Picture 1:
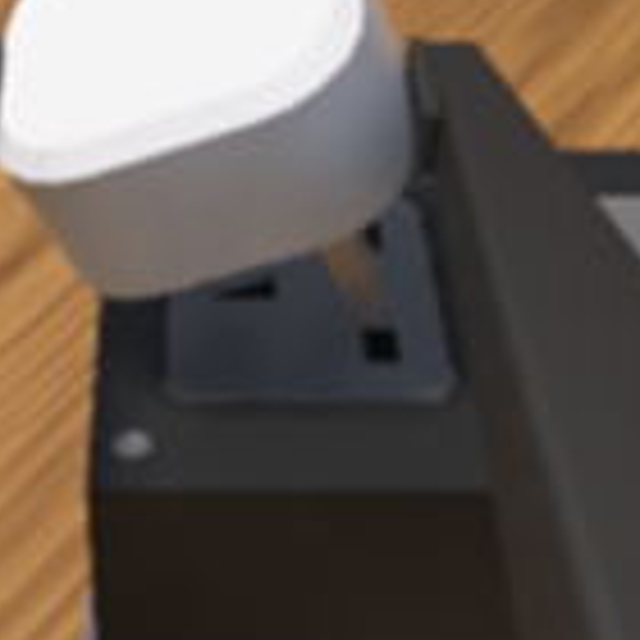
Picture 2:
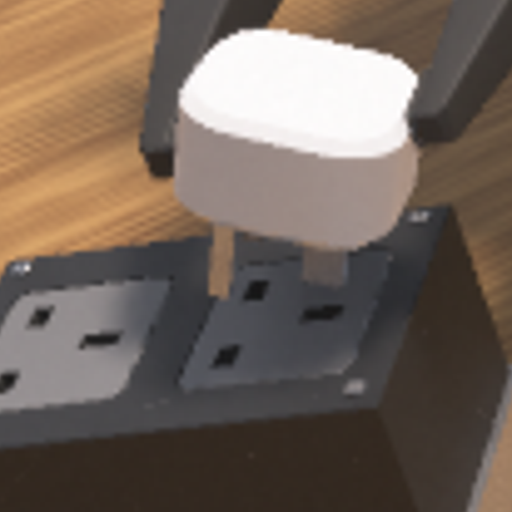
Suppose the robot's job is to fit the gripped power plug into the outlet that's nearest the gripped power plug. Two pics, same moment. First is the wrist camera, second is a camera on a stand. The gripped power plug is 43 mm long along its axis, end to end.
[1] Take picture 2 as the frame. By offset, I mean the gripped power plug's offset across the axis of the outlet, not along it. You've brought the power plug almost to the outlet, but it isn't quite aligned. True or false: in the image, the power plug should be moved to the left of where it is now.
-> True

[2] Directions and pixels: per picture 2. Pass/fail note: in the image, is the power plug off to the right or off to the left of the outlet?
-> Off to the right

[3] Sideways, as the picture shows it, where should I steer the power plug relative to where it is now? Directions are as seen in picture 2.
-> Further left

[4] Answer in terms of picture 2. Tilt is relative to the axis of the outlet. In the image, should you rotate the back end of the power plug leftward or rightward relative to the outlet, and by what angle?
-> Leftward, 23°

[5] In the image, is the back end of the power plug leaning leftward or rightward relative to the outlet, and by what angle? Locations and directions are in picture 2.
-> Rightward, 23°

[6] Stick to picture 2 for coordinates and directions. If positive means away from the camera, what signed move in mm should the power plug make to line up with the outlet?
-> -3.0 mm
